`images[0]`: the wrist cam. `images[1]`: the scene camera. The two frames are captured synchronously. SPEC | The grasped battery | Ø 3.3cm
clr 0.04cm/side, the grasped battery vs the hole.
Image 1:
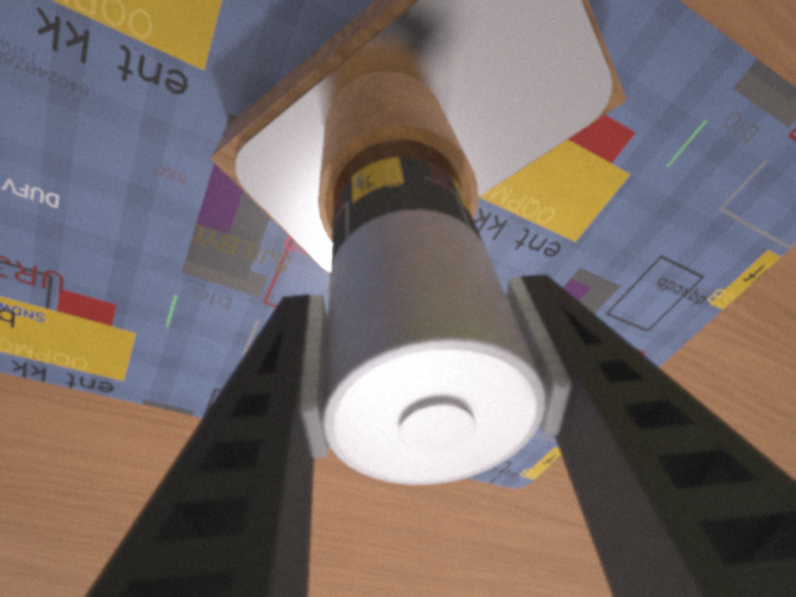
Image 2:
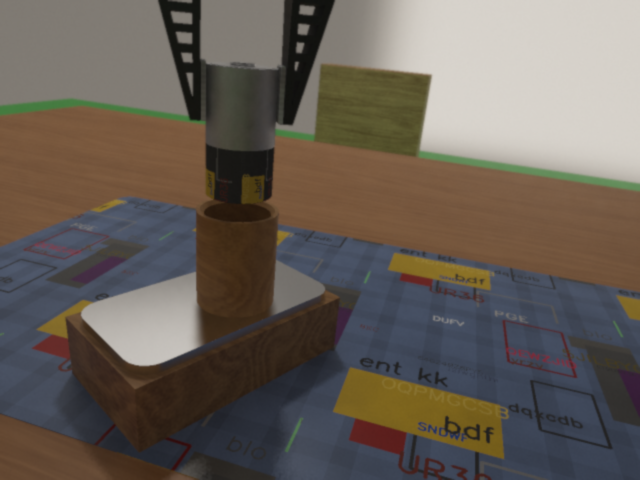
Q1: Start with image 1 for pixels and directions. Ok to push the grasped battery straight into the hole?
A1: Yes. It's lined up and straight, so guide it straight in.
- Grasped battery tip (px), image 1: [400, 221]
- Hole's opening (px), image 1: [398, 206]
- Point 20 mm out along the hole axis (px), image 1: [406, 247]
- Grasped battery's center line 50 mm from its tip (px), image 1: [426, 369]
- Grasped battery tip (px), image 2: [238, 194]
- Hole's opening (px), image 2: [237, 209]
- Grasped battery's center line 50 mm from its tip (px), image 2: [242, 90]
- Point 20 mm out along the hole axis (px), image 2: [239, 170]
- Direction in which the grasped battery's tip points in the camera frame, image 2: [-0.08, 0.92, 0.38]
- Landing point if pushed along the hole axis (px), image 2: [238, 209]
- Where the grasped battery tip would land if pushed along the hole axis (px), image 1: [397, 206]
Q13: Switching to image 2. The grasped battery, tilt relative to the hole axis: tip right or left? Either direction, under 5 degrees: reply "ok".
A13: ok
